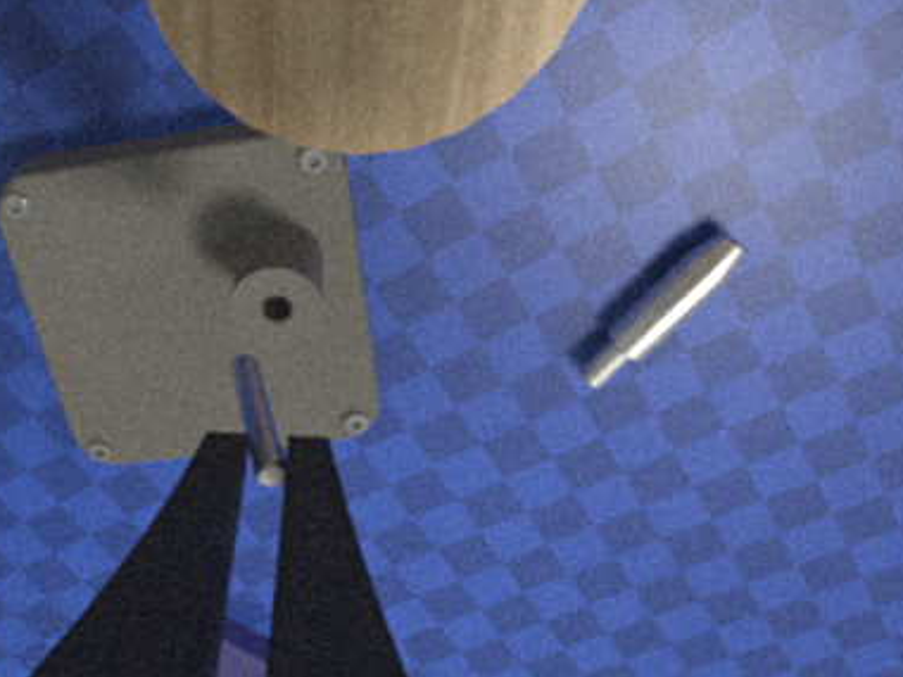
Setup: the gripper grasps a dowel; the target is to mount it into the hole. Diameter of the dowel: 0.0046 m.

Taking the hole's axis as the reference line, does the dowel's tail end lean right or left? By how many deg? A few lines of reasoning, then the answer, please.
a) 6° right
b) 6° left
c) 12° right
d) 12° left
Tip at (244, 364)
20 mm back along its center line: (262, 439)
If it were straight, that would be at (234, 439)
The difference has a component of 28.1 px right
At about 6.94 px/mm, that's 28.1 / 6.94 = 4.0 mm
Its tail end leans asin(4.0 / 20) = 12° that way, so its tip points left
So: c
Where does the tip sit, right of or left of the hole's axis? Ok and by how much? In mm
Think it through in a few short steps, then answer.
Tip at (244, 364), hole at (276, 309)
Gap along the axis ≈ 20.6 mm
Pushed straight in, it lands at (252, 301)
Its miss has a component of 24.6 px left
Scale that way ≈ 5.58 px/mm
Offset = 24.6 / 5.58 = 4.4 mm
So: left, 4.4 mm
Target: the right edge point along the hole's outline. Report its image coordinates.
(291, 311)
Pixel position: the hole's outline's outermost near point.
(278, 296)
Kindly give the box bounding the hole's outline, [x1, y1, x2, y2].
[261, 296, 291, 322]
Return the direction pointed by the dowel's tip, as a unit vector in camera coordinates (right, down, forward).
[-0.14, -0.54, 0.83]
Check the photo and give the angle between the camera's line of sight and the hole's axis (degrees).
30°
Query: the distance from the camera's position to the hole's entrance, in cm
17.6 cm
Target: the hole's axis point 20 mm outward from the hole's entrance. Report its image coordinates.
(271, 370)
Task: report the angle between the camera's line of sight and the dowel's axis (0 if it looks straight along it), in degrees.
34°
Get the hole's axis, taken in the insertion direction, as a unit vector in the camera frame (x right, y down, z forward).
[0.06, -0.54, 0.84]
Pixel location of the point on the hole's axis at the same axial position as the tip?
(271, 372)
